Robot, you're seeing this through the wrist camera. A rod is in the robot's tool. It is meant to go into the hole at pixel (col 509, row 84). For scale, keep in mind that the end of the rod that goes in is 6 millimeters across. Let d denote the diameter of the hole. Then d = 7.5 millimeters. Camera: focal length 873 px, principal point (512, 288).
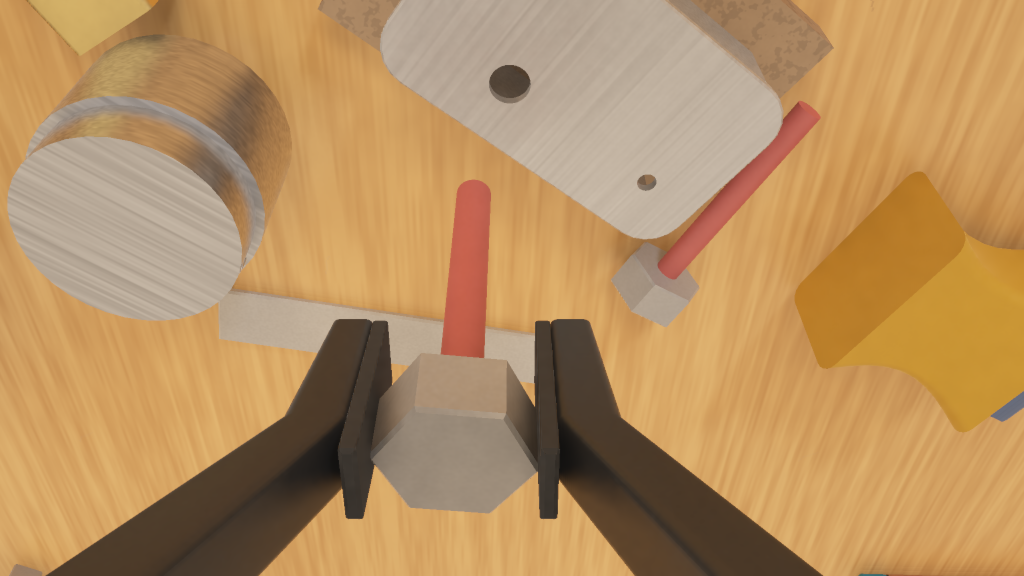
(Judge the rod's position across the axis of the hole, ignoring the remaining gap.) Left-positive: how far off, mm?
5.5 mm
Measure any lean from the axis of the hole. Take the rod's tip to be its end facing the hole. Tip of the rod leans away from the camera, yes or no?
Yes
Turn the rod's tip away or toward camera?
toward
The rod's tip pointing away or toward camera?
away
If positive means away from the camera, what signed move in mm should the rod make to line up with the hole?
-14.2 mm
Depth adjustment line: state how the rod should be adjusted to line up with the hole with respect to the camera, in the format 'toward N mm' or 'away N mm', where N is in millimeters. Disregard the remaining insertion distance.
toward 14.2 mm
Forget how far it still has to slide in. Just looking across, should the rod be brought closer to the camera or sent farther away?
closer
